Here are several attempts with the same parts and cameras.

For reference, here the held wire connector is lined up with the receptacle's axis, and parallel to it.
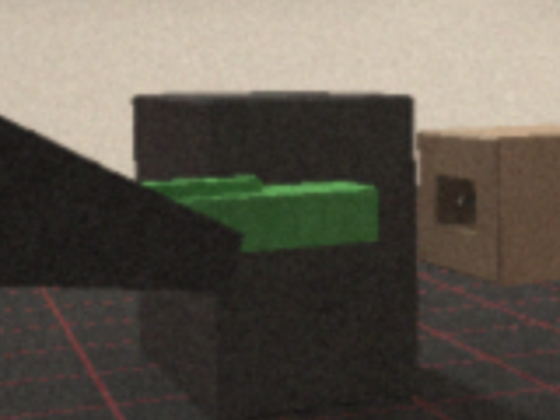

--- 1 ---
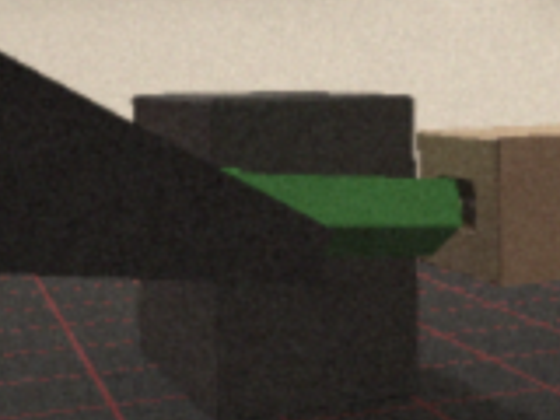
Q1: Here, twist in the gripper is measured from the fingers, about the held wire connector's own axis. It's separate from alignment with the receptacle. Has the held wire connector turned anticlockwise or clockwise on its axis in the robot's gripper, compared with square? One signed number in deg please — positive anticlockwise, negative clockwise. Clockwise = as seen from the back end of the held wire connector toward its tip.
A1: 29
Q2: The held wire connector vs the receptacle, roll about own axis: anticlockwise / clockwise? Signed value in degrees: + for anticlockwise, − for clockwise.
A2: 29
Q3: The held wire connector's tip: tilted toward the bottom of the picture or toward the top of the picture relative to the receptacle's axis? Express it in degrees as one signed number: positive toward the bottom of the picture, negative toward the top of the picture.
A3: 5
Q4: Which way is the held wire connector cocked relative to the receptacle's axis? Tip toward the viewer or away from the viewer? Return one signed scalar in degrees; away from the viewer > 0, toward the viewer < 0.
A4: -2
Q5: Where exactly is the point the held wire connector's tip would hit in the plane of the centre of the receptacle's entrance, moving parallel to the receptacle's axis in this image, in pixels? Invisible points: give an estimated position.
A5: x=464, y=217
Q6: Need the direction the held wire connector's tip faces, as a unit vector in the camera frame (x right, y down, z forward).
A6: [0.90, 0.03, 0.43]

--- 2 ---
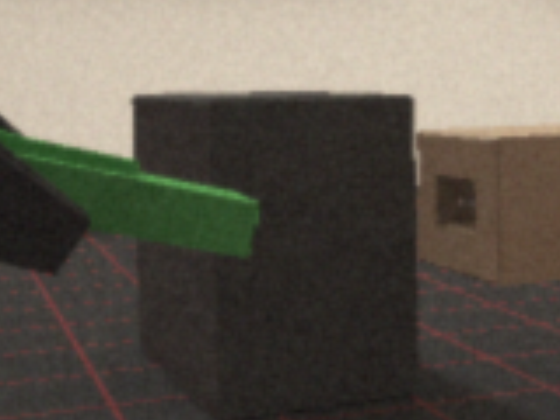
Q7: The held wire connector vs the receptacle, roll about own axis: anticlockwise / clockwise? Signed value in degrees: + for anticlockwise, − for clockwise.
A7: -2
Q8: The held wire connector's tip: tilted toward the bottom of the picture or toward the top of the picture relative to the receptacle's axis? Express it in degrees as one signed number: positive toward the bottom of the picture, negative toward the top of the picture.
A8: 15
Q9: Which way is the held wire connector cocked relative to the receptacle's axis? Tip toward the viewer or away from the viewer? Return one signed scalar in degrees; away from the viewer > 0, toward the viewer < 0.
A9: 0
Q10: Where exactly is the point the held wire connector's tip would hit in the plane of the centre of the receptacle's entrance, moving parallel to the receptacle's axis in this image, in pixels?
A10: x=460, y=208
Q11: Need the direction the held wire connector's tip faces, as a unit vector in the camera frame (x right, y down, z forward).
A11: [0.87, 0.21, 0.44]

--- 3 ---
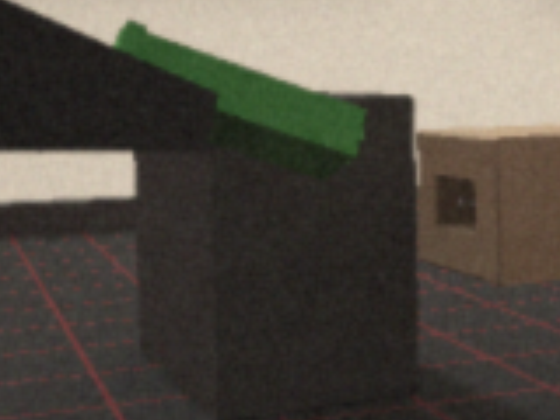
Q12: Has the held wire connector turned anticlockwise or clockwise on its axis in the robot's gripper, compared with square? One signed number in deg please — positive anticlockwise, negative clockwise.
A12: 19
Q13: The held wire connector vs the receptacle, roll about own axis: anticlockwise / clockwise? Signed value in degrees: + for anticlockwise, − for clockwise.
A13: 21
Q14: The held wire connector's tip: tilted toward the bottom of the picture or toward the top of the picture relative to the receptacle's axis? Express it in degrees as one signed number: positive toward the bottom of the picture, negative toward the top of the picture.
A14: 21
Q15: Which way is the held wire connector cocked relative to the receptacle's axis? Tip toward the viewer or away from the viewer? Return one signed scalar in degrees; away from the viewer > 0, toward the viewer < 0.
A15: -5
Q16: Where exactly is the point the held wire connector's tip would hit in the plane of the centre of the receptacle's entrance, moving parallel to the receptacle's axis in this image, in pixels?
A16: x=453, y=141
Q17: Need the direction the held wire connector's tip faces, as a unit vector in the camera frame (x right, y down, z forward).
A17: [0.88, 0.31, 0.36]

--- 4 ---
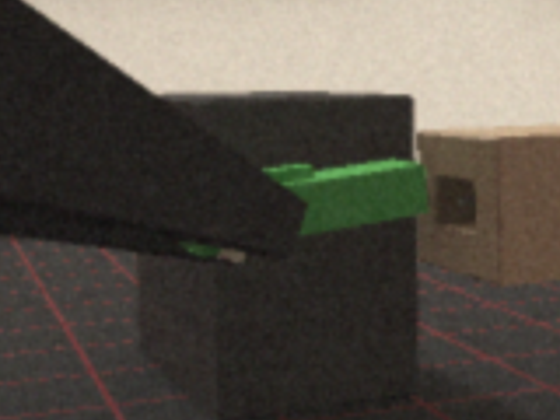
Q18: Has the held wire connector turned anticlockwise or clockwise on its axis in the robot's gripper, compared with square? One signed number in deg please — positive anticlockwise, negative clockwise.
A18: -9
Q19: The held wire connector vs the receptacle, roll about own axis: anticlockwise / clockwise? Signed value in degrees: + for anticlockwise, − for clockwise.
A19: 1
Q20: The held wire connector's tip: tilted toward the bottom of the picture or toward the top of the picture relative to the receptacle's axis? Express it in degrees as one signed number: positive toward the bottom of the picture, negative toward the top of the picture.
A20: -5
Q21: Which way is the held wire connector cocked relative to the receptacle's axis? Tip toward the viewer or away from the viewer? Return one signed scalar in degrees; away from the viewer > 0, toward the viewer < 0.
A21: -4
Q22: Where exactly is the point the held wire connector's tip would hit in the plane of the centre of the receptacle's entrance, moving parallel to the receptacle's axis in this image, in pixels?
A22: x=437, y=183
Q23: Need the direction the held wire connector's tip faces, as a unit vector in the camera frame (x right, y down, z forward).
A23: [0.90, -0.14, 0.42]

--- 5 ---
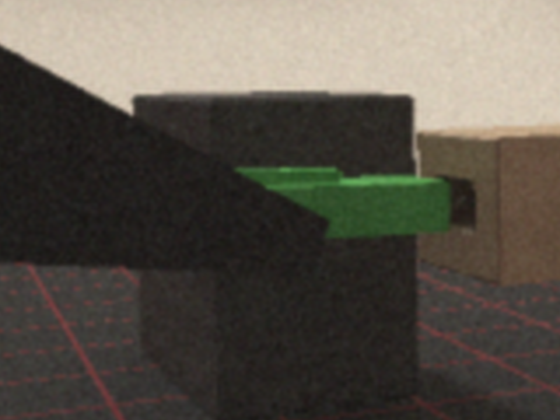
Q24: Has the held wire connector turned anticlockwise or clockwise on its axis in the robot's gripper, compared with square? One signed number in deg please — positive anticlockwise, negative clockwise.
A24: 0
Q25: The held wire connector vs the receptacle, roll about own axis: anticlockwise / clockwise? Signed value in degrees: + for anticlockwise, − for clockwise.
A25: 0
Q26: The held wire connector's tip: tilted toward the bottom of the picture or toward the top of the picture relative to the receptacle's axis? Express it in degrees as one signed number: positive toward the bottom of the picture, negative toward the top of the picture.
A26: 2
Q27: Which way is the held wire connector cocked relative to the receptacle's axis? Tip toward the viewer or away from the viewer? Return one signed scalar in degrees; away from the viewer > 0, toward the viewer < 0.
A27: 2
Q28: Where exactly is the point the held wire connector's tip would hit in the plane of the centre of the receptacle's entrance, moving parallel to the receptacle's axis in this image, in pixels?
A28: x=447, y=202
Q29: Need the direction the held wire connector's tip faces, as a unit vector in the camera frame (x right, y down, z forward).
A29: [0.87, -0.02, 0.49]

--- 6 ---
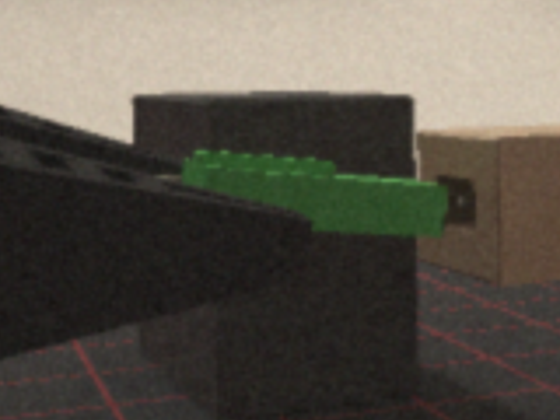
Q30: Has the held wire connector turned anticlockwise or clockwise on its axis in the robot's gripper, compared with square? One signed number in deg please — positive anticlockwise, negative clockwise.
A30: 8
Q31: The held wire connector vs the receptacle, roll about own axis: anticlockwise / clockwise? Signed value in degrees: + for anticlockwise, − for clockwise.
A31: 0
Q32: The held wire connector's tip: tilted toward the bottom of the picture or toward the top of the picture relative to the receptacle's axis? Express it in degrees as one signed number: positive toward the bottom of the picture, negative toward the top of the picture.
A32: 7
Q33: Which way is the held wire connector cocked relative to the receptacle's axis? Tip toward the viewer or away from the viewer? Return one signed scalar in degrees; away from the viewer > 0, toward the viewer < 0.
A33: -3
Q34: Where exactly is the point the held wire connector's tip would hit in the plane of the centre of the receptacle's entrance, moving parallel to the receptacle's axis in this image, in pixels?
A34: x=464, y=205
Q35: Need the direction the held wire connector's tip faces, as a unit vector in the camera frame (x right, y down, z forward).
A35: [0.90, 0.08, 0.42]

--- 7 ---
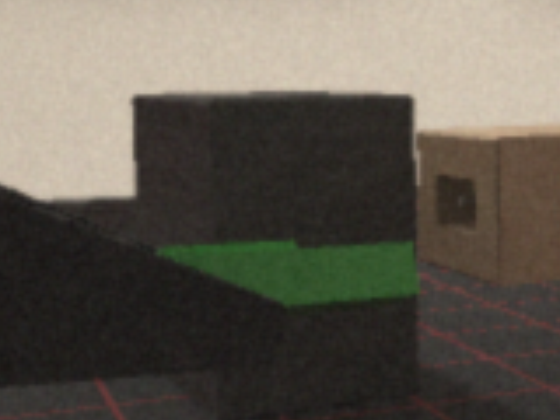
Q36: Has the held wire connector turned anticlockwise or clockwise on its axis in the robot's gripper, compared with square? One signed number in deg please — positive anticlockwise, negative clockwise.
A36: 18
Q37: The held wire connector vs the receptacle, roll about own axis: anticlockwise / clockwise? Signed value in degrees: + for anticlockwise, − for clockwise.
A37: 18
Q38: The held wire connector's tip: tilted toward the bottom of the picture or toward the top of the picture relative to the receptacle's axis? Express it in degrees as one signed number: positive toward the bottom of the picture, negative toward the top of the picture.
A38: 1
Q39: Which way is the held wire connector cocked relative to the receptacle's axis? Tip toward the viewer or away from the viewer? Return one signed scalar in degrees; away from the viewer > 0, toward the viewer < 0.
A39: 5
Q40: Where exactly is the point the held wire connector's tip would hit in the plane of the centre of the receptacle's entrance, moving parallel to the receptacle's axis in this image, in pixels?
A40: x=469, y=268
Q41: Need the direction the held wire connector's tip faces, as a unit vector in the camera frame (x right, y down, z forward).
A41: [0.84, -0.01, 0.54]
